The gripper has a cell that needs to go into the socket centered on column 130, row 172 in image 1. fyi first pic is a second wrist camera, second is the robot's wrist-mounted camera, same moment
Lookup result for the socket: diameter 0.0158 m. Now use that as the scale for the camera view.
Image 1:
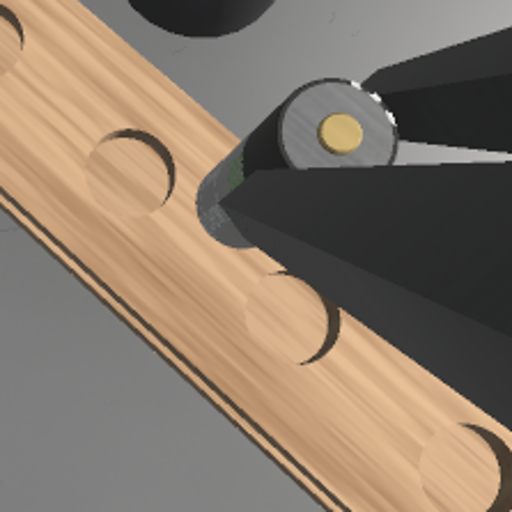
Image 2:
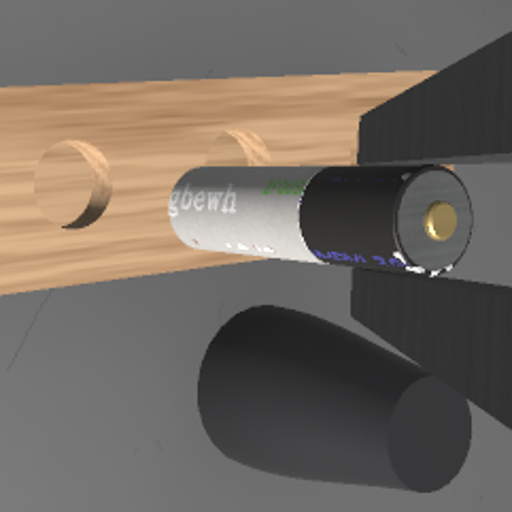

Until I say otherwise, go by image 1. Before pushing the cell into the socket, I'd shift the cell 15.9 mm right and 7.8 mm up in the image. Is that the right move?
Not yet. That move goes the wrong way. Move the cell 15.9 mm left and 7.8 mm up in the image. Then guide it straight in.
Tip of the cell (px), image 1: [239, 205]
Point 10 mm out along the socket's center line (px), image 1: [138, 160]
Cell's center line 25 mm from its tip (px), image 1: [280, 175]
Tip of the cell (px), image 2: [201, 207]
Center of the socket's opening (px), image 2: [238, 169]
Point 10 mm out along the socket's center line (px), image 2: [273, 169]
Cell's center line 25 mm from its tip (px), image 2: [301, 213]
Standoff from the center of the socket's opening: 10.7 mm
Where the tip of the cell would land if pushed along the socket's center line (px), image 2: [166, 206]
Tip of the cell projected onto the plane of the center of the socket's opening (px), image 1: [225, 215]

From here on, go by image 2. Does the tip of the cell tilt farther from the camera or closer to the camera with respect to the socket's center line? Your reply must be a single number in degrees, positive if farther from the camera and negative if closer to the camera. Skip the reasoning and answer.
0.0
